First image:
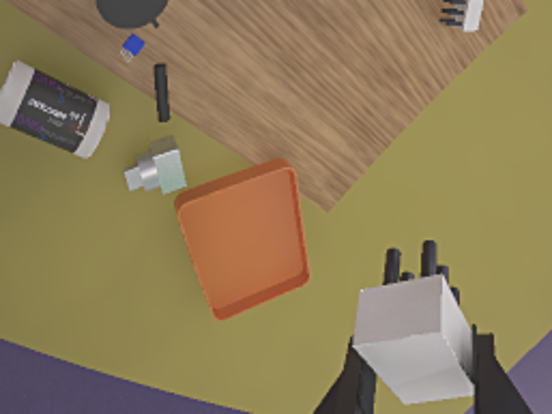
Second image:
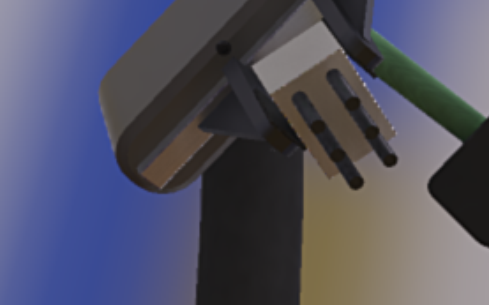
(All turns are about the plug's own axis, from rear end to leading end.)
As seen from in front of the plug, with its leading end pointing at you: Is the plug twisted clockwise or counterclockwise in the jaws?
Clockwise
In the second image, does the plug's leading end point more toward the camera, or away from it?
Toward
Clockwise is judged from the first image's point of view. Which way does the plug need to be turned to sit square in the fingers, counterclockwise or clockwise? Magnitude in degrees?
15 deg clockwise
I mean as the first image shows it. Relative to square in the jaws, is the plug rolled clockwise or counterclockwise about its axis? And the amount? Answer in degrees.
15 deg counterclockwise
